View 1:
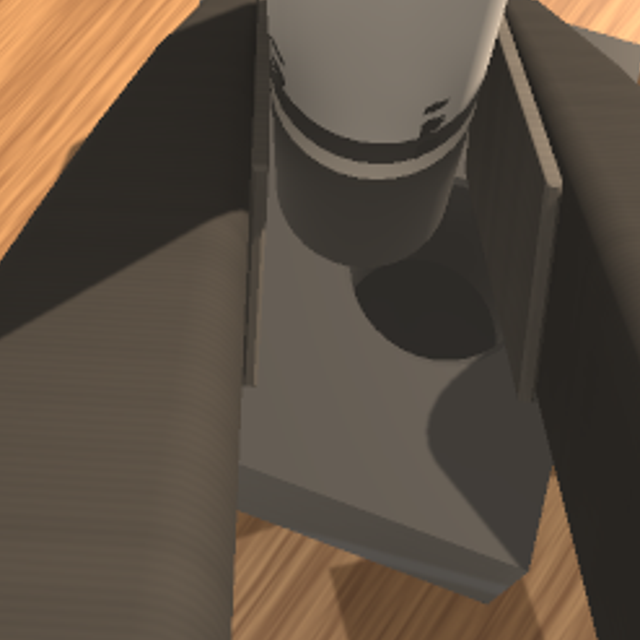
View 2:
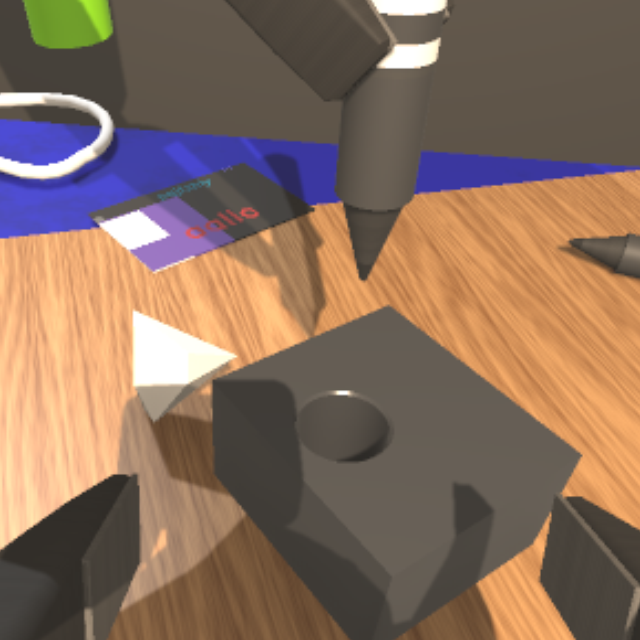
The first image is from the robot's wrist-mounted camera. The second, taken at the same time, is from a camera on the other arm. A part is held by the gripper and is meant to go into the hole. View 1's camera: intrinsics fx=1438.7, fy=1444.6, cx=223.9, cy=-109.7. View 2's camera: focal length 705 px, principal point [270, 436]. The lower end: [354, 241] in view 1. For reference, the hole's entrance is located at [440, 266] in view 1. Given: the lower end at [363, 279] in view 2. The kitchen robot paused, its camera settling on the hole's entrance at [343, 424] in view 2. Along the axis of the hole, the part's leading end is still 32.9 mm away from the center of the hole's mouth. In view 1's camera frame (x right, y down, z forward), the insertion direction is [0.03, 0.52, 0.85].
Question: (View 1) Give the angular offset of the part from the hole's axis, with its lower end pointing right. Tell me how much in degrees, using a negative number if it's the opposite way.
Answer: 0.3

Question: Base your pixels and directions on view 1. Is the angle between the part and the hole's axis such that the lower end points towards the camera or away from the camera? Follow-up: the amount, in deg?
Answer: 2.7° away

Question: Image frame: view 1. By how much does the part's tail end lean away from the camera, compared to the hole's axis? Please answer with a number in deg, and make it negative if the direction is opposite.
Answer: -2.7

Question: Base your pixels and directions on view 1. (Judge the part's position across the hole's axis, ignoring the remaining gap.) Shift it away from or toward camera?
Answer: Away

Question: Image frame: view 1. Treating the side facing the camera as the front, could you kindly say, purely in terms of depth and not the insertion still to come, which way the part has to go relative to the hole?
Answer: Toward the back

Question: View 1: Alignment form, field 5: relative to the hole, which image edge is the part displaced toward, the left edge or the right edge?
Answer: Left edge

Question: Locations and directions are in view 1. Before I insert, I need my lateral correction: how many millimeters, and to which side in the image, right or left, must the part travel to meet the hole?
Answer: 10.4 mm, right
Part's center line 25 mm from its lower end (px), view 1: [363, 168]
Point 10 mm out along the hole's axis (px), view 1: [448, 242]
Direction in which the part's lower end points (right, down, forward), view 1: [0.05, 0.49, 0.87]
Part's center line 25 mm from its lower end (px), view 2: [376, 172]
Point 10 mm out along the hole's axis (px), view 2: [348, 395]
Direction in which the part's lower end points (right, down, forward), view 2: [-0.02, 0.71, 0.71]
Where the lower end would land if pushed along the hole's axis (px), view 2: [345, 384]
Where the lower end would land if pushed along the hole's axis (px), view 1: [342, 323]
